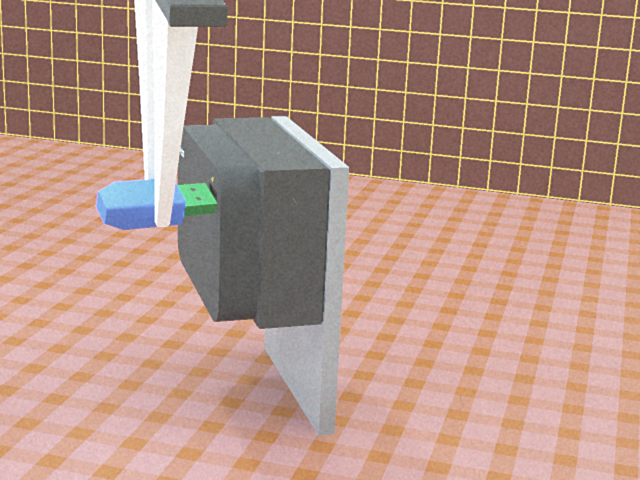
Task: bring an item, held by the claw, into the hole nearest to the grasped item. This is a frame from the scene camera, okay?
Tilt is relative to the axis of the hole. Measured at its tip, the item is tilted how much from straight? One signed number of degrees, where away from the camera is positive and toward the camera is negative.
+10°
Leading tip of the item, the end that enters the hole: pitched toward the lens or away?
Away
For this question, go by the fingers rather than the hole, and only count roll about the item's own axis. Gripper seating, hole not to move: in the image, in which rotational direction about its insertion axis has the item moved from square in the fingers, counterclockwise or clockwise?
Clockwise
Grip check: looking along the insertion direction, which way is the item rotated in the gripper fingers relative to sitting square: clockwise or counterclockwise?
Clockwise
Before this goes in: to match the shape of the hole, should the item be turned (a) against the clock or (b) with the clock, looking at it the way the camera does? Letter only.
a
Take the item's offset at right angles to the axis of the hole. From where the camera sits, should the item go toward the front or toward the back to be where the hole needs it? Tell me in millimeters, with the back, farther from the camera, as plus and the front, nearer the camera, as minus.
+14.4 mm
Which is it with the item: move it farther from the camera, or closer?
Move it farther from the camera, 14.4 mm.
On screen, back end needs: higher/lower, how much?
Higher, 2°
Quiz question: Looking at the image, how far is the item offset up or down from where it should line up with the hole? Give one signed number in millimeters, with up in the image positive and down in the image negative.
-1.3 mm
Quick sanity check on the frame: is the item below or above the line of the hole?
Below
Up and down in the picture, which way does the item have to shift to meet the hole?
Up
